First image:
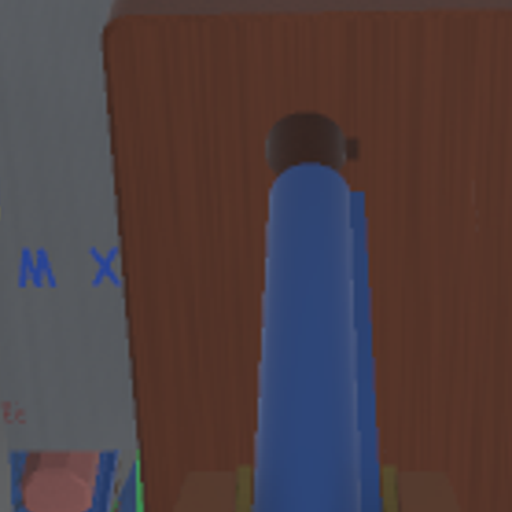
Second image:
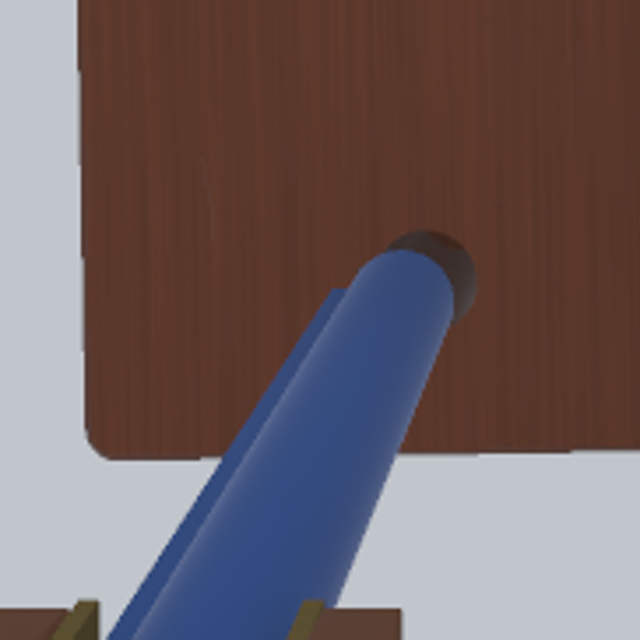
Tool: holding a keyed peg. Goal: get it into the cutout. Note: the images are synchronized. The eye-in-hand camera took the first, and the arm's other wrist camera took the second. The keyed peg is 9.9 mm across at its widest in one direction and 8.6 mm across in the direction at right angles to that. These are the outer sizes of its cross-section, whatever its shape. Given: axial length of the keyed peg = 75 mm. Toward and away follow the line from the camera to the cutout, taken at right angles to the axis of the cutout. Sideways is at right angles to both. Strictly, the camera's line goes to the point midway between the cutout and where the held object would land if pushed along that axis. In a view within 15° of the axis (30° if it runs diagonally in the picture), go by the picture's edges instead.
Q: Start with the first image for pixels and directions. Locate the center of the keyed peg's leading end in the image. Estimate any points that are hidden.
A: [310, 200]
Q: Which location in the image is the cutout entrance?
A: [305, 149]
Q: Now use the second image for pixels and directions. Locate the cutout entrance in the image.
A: [425, 282]
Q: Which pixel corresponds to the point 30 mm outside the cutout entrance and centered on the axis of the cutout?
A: [356, 424]
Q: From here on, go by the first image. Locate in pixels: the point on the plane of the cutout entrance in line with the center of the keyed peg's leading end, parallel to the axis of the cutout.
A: [310, 161]
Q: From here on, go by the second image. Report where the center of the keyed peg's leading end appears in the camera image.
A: [401, 302]
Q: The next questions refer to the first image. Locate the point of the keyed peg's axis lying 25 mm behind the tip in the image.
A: [309, 325]
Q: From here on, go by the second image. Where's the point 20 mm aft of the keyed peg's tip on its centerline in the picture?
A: [351, 401]
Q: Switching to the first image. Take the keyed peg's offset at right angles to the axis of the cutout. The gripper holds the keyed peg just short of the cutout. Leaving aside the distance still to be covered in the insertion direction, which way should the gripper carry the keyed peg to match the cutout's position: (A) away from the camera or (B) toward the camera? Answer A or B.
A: B
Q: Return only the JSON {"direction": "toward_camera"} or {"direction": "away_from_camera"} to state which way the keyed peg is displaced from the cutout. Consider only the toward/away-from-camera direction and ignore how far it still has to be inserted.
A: {"direction": "away_from_camera"}
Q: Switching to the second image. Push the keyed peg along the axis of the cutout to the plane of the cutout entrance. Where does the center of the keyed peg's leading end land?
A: [419, 266]
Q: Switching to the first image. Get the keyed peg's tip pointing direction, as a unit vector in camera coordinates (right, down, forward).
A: [0.00, -0.52, 0.86]
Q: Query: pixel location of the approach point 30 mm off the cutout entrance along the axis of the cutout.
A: [304, 288]
